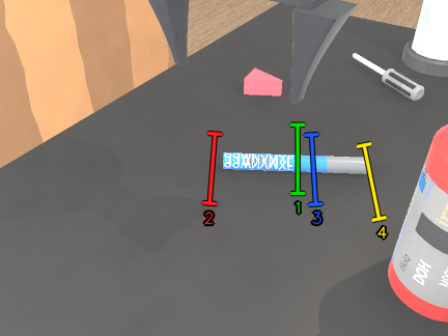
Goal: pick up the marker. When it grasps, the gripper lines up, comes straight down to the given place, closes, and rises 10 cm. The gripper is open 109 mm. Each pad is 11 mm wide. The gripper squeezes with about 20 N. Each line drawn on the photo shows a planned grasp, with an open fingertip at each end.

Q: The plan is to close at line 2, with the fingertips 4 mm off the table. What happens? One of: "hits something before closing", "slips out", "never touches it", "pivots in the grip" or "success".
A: never touches it
